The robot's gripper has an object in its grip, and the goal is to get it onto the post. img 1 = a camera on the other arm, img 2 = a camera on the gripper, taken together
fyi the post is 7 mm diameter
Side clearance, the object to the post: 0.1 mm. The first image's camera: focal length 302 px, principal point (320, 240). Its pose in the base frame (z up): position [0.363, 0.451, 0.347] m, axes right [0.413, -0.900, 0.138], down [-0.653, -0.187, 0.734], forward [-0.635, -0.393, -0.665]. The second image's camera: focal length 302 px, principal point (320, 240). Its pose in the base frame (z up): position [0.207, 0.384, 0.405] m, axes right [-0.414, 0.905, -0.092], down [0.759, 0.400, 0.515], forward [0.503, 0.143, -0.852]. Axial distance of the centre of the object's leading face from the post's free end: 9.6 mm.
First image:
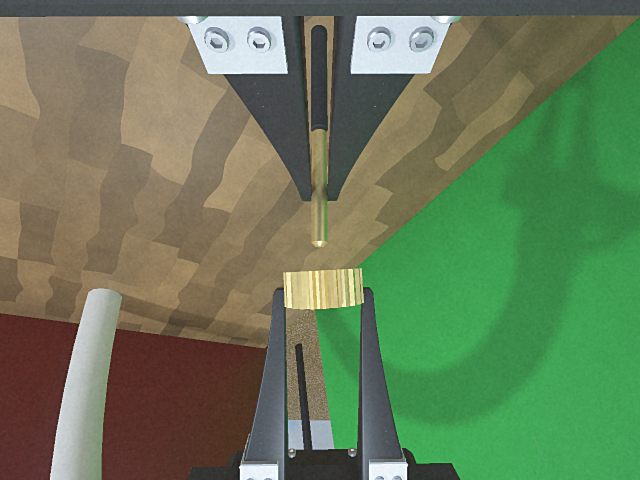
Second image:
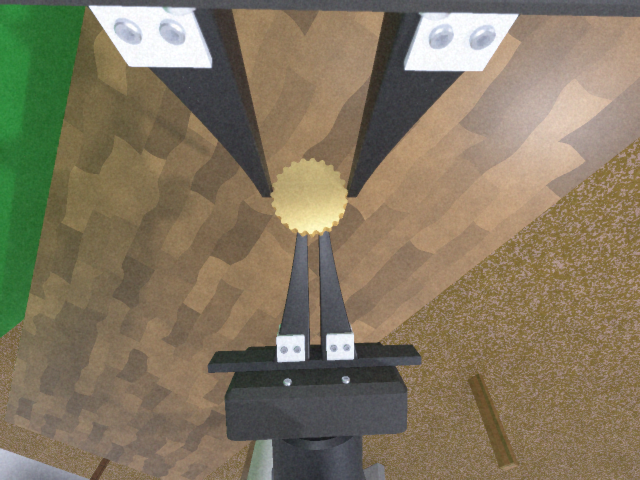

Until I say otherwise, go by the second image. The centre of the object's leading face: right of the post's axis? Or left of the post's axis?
Left

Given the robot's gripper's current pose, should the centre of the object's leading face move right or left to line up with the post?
Right

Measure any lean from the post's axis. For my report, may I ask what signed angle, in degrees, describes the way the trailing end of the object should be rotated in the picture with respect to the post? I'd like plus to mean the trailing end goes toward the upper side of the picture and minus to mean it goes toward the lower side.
-8°

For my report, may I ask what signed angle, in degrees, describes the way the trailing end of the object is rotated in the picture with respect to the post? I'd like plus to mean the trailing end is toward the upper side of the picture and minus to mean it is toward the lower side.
+8°

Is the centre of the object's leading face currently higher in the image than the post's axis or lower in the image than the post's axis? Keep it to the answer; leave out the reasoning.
Higher

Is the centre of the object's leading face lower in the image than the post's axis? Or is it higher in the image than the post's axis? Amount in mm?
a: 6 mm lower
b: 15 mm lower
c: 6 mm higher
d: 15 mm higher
c

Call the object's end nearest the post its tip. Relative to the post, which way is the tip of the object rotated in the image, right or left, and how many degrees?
Right, 3 degrees

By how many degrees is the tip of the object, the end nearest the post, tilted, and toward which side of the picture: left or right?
3° to the right
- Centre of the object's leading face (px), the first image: (322, 270)
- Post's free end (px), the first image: (319, 246)
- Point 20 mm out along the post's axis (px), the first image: (319, 293)
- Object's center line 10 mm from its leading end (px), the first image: (323, 293)
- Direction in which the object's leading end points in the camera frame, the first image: [-0.06, -0.99, 0.10]
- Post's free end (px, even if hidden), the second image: (313, 215)
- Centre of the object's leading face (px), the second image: (310, 202)
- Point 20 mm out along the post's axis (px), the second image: (313, 213)
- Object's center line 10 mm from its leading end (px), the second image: (309, 197)
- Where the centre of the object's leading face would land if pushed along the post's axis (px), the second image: (310, 204)
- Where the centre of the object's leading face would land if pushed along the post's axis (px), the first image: (322, 249)

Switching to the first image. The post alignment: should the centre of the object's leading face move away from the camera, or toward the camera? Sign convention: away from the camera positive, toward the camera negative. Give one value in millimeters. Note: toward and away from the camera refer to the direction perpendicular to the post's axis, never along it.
-6
